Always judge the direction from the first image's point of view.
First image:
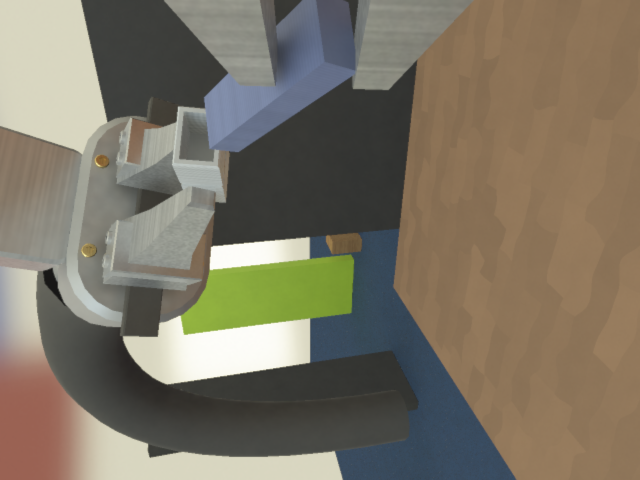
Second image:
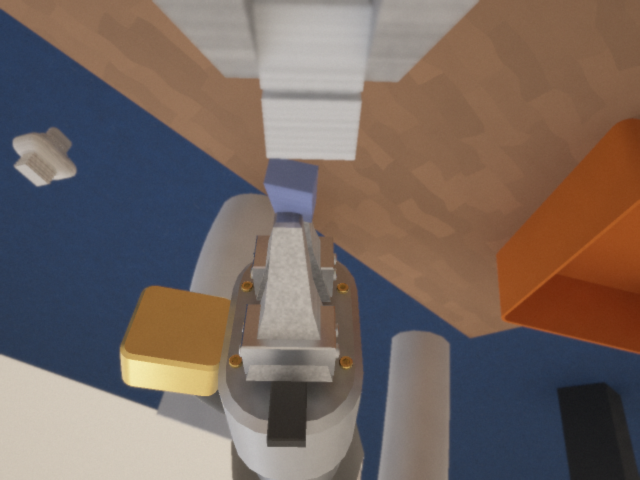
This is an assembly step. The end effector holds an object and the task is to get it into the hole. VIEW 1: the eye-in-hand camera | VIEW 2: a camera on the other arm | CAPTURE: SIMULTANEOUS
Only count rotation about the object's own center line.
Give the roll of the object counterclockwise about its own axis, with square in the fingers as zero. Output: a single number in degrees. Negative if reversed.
+10.9
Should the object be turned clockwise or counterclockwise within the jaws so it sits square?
clockwise
